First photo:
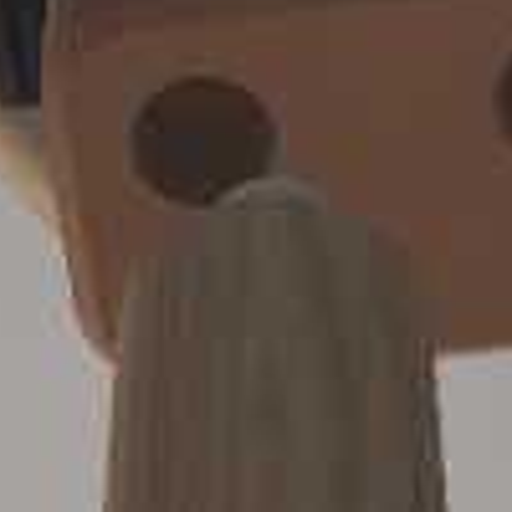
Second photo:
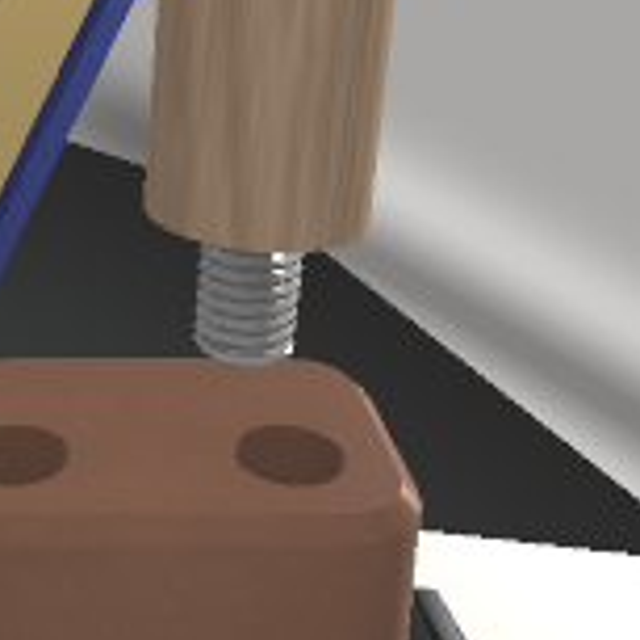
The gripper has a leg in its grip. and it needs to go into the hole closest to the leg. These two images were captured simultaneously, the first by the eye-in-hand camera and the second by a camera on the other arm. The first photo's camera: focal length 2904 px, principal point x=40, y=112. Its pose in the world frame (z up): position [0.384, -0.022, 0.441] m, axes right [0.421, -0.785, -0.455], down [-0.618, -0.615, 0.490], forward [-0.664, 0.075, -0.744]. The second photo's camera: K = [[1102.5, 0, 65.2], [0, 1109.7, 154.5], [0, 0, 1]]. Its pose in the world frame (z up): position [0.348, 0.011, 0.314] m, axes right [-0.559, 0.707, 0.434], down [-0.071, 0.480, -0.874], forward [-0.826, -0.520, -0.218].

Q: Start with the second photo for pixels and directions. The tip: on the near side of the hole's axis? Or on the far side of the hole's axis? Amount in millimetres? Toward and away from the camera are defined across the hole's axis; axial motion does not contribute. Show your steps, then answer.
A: The second photo: tip at x=243, y=343, hole at x=289, y=454
The first photo: tip at x=274, y=235, hole at x=203, y=142
Let g be the gap along the axis, d the offset away from the second photo's camera, and s the offset to the right in the second photo
s ≈ -5.1 mm
In the second photo it looks 10.0 mm out along the axis: 0.85 g + 0.52 d + 0.01 s = 10.0
In the first photo it looks 6.8 mm out along the axis: 0.45 g + 0.89 d - 0.09 s = 6.8
Solving: g = 10.8 mm, d = 1.7 mm
So: Far side, 1.7 mm
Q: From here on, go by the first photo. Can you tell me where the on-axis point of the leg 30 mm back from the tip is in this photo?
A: x=274, y=462
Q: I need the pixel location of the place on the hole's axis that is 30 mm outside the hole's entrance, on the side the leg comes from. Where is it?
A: x=209, y=345
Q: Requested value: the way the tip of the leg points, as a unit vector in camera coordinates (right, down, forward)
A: [0.07, -0.44, 0.90]
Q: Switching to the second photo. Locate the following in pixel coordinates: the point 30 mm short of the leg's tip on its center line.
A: x=269, y=44
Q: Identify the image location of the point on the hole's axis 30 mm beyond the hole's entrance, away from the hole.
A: x=308, y=165
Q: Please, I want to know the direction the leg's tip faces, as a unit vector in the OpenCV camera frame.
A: [-0.03, 0.95, 0.29]
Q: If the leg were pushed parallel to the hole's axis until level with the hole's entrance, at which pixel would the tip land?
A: x=238, y=439
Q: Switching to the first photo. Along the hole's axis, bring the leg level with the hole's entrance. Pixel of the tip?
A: x=269, y=167
